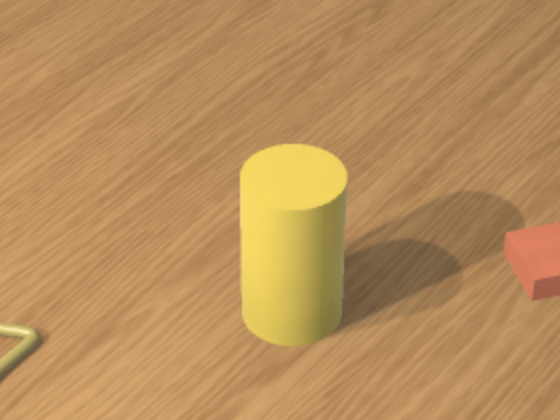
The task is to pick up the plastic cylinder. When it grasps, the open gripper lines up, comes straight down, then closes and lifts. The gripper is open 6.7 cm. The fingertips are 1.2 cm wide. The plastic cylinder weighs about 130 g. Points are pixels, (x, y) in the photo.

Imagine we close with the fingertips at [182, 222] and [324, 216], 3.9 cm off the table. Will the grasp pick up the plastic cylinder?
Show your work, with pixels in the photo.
Way in: a finger hits the plastic cylinder at [328, 152].
Answer: No.
